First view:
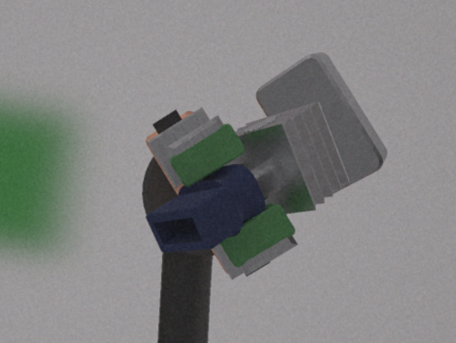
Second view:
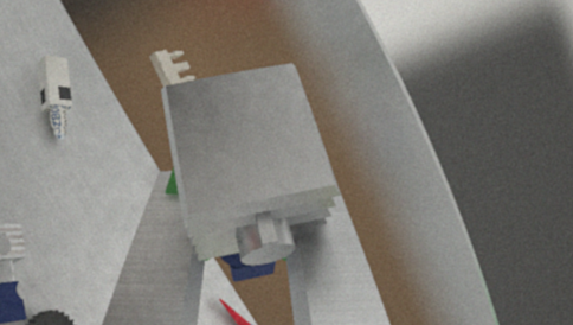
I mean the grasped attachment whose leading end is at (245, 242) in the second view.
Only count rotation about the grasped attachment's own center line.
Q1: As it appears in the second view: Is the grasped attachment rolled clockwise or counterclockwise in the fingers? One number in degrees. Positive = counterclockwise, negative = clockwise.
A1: +13
